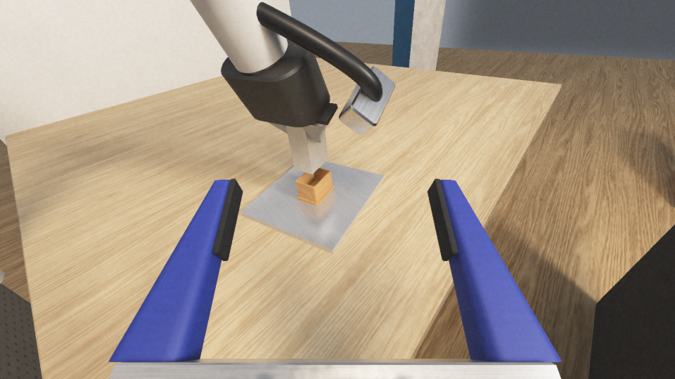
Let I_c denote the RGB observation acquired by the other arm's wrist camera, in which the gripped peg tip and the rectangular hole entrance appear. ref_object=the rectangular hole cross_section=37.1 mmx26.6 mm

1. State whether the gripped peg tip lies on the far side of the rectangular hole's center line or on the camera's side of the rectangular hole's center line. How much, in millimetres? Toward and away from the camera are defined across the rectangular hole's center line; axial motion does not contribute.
Can't tell exactly from this view: somewhere between 8 mm to the camera's side and 2 mm to the far side. A closer look or another angle would help.
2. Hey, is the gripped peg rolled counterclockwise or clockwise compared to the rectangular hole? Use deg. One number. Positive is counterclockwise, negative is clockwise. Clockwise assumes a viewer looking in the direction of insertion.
0
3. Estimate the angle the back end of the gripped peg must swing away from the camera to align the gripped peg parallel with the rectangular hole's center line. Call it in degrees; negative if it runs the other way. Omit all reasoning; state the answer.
0
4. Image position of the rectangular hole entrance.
(313, 176)
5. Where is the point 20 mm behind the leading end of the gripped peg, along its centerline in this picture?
(309, 151)
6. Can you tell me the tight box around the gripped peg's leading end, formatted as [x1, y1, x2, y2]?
[296, 156, 326, 174]
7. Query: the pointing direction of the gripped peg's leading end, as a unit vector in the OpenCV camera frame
[0.08, 0.80, 0.59]
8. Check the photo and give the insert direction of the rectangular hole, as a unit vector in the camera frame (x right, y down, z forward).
[0.07, 0.80, 0.59]
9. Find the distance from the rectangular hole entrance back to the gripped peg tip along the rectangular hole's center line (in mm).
17
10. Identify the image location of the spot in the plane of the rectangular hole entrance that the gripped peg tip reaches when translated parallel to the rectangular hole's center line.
(313, 175)
